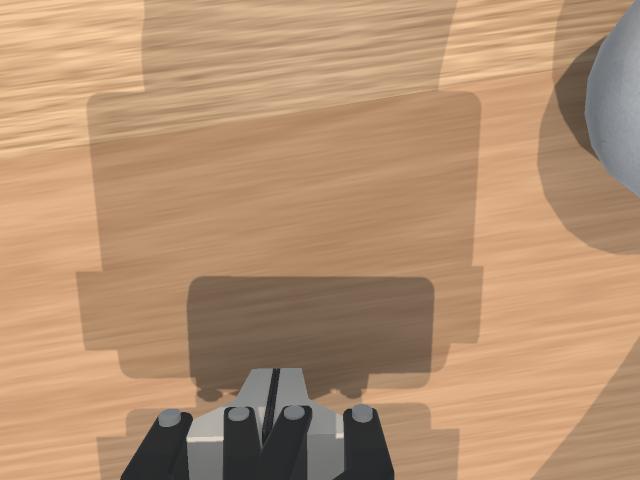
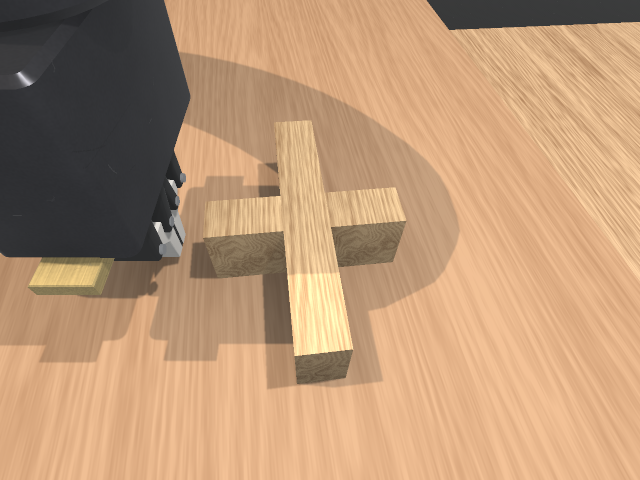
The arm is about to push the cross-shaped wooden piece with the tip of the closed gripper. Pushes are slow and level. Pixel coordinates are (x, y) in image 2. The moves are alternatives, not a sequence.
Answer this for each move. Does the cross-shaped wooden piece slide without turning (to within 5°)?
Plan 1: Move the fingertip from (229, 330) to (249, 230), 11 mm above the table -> No
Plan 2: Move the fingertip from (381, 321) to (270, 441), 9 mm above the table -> No
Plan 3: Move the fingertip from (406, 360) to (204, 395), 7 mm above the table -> No
